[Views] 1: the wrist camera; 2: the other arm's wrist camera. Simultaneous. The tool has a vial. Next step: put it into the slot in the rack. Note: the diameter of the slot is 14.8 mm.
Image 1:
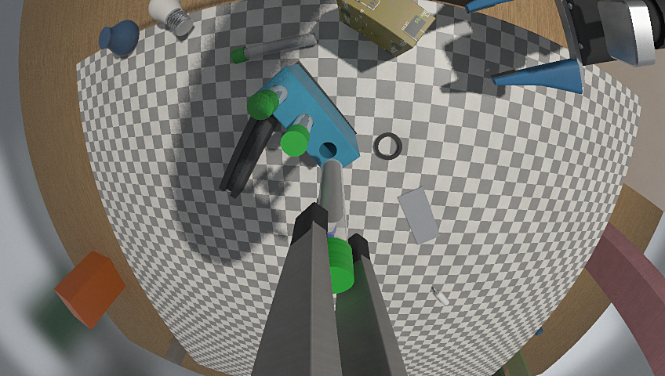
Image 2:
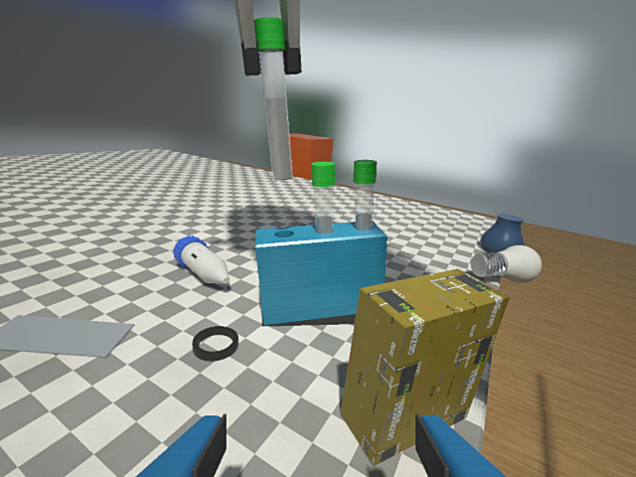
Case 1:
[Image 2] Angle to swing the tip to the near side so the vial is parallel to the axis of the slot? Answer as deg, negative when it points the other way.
0
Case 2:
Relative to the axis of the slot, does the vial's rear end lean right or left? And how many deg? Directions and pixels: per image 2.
1° left
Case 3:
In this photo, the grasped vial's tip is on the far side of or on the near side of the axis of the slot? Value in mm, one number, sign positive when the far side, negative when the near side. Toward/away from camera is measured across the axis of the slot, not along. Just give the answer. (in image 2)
-6
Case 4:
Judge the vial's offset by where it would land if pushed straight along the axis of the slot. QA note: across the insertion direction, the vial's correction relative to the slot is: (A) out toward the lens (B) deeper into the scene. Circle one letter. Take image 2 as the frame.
B
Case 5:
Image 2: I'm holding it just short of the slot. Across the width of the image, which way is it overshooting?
To the right.
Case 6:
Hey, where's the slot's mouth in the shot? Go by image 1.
[328, 150]
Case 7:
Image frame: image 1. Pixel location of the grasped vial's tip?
[331, 167]
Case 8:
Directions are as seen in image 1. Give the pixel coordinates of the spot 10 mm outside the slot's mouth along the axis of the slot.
[327, 155]
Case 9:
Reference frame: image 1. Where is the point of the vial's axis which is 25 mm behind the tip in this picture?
[331, 186]
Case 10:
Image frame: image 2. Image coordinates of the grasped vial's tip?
[282, 178]
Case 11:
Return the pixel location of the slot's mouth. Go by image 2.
[284, 233]
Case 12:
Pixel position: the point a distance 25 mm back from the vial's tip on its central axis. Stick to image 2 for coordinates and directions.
[279, 140]
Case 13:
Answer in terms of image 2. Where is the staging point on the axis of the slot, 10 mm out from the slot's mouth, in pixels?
[283, 221]
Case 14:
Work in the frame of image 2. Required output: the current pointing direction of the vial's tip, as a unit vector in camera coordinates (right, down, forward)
[0.04, 0.92, 0.39]
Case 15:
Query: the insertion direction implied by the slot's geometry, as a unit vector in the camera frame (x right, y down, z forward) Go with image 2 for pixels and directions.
[0.02, 0.92, 0.39]
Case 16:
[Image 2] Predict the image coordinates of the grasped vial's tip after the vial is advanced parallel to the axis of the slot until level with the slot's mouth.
[286, 236]
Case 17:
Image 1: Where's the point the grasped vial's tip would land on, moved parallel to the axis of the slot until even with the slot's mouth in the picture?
[332, 144]
